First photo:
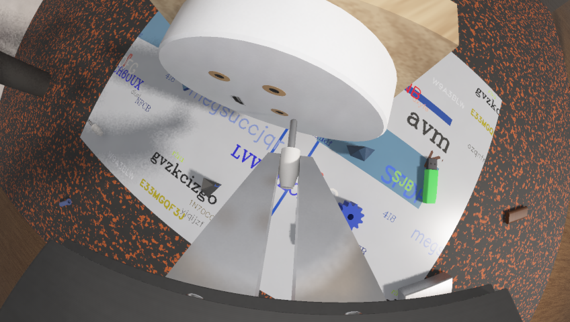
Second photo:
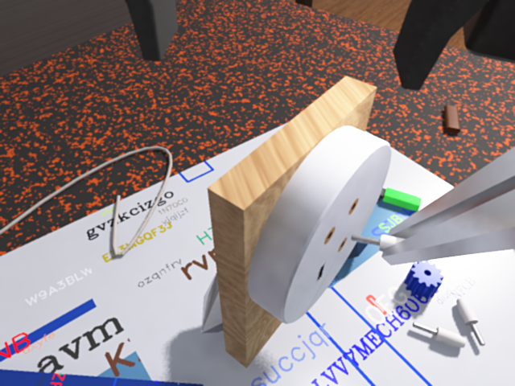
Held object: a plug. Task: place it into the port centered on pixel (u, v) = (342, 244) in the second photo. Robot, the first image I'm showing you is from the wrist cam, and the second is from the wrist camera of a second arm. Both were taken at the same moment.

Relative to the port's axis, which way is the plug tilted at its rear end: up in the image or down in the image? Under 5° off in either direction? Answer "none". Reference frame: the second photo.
Up
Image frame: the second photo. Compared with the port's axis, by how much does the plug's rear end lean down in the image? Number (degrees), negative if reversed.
-19
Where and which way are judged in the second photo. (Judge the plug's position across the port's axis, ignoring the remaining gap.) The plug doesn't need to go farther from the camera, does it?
No, it doesn't.
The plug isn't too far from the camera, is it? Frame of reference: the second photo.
Yes, it is.
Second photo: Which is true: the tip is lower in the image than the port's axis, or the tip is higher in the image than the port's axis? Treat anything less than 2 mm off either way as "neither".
Higher
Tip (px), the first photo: [293, 120]
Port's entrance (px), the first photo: [279, 112]
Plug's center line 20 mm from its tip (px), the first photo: [290, 154]
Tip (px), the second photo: [351, 237]
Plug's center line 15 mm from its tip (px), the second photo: [376, 242]
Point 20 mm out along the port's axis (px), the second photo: [372, 261]
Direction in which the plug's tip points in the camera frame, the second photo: [-0.88, -0.14, 0.45]
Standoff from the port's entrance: 1.7 mm
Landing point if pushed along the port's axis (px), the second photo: [349, 236]
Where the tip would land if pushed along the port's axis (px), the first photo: [294, 117]
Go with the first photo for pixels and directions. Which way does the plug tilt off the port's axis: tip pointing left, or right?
Left
